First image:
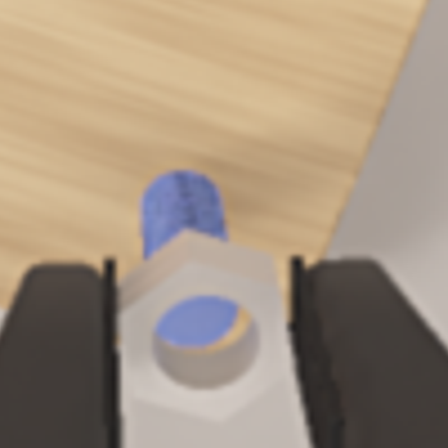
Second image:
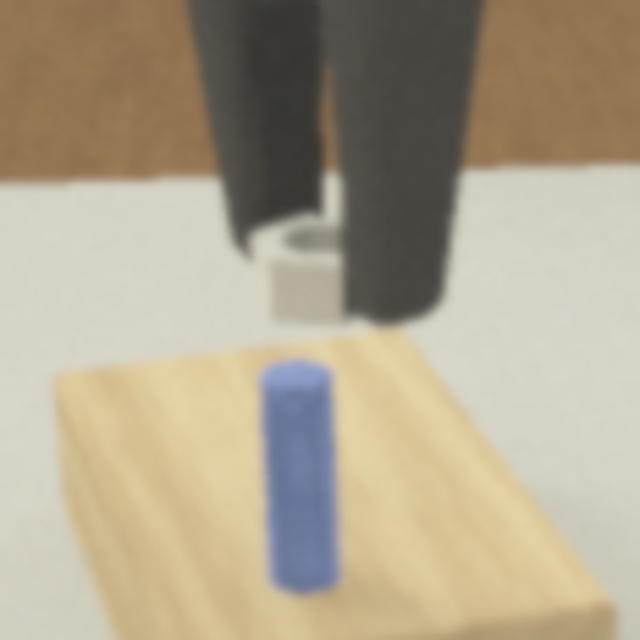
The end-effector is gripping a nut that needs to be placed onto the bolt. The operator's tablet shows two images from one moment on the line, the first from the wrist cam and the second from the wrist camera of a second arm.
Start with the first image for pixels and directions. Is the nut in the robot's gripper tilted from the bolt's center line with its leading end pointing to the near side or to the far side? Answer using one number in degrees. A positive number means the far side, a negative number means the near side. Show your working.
If it were straight, the nut would be seen about 25° from end-on
It's seen about 25° from end-on
Its rear end leans 25 - 25 = 0°
Answer: 0
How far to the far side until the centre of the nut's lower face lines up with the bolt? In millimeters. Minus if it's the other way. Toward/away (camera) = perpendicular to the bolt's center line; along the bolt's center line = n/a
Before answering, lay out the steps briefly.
The first image: leading end at (201, 307), bolt at (193, 309)
The second image: leading end at (324, 302), bolt at (296, 373)
Let g be the gap along the axis, d the offset away from the first image's camera, and s the offset to the right in the first image
s ≈ 0.7 mm
In the first image it looks -0.1 mm out along the axis: 0.43 g + 0.9 d = -0.1
In the second image it looks 7.1 mm out along the axis: 0.92 g - 0.25 d - 0.3 s = 7.1
Solving: g = 7.0 mm, d = -3.5 mm
Answer: 3.5
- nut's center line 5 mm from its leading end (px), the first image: (204, 333)
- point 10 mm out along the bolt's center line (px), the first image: (199, 361)
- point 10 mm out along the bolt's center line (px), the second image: (292, 282)
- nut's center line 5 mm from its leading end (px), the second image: (322, 256)
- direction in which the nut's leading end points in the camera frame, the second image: [0.00, 0.90, 0.44]
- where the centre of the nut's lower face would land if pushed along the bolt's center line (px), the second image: (326, 365)
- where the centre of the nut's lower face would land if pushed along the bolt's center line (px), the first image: (197, 272)
